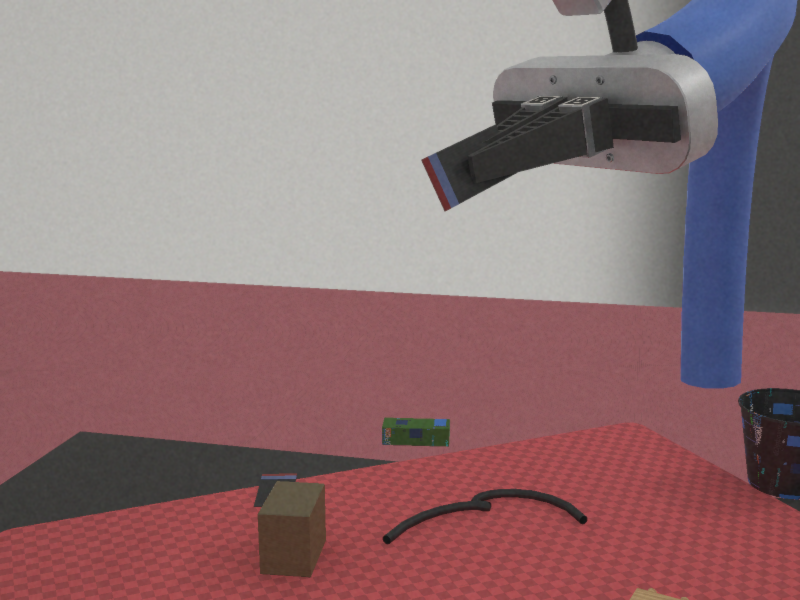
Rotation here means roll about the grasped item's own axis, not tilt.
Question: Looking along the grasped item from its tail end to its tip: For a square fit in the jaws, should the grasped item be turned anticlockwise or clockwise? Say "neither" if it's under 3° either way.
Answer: anticlockwise
